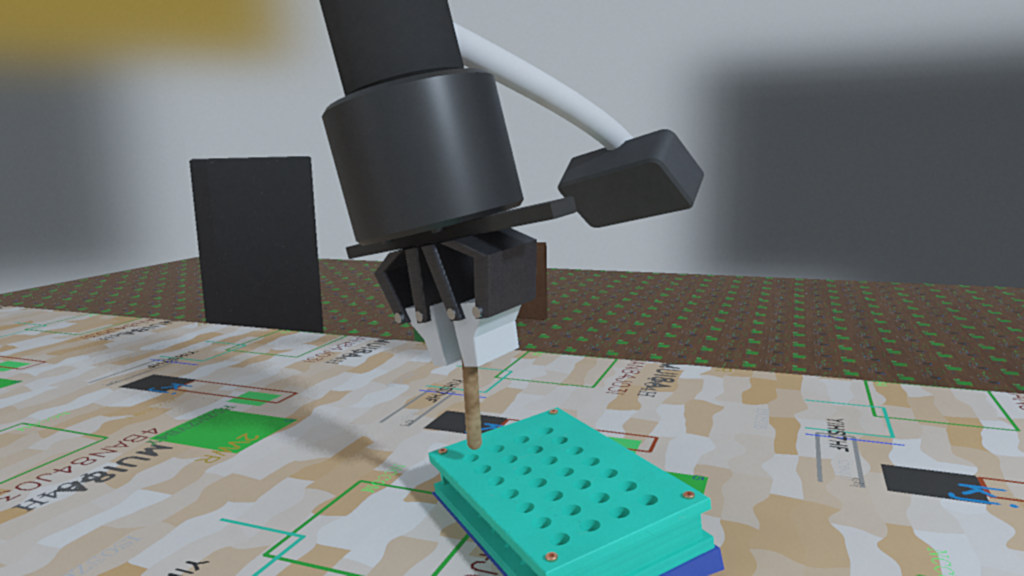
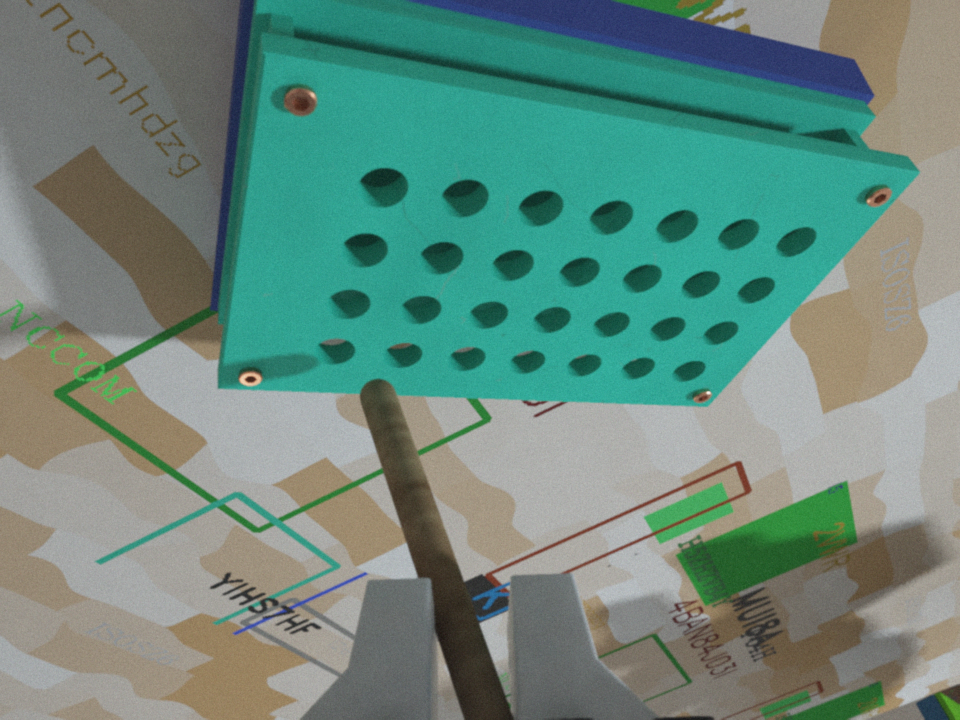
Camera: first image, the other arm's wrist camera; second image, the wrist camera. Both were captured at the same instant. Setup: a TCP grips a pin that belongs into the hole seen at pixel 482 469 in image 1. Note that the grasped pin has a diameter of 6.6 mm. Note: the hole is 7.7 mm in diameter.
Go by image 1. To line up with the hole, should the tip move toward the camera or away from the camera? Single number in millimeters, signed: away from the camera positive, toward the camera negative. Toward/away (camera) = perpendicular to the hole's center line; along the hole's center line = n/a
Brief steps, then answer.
Image 1: tip at (474, 448), hole at (482, 469)
Image 2: tip at (373, 383), hole at (402, 355)
Let g be the gap along the axis, d the offset away from image 1's camera, and s the offset to the right in image 1
s ≈ -1.9 mm
In image 1 it looks 9.3 mm out along the axis: 0.88 g + 0.47 d = 9.3
In image 2 it looks 4.1 mm out along the axis: 0.79 g - 0.4 d - 0.47 s = 4.1
Solving: g = 7.2 mm, d = 6.3 mm
Answer: -6.3

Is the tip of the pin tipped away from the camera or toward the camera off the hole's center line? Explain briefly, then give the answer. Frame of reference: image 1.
If it were straight, the pin would be seen about 64° from end-on
It's seen about 57° from end-on
Its rear end leans 64 - 57 = 7° toward the camera, so its tip points away from the camera
Answer: away
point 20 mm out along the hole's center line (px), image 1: (475, 427)
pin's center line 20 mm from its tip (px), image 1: (472, 409)
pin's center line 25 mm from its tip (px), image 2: (413, 499)
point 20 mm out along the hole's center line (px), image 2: (417, 444)
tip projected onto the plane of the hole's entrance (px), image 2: (369, 352)
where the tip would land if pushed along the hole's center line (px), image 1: (477, 463)
